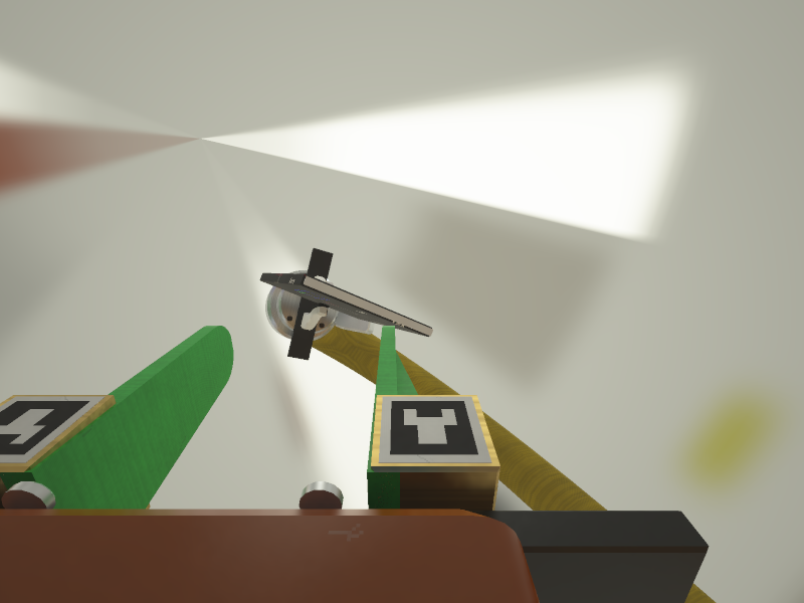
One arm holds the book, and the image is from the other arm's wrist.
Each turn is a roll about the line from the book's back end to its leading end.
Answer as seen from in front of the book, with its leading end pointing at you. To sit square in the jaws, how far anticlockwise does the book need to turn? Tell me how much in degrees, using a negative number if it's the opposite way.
7
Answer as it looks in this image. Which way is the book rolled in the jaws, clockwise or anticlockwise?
Clockwise
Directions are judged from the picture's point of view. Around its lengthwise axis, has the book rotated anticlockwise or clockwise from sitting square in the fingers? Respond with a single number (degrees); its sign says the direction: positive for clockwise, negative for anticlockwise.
7
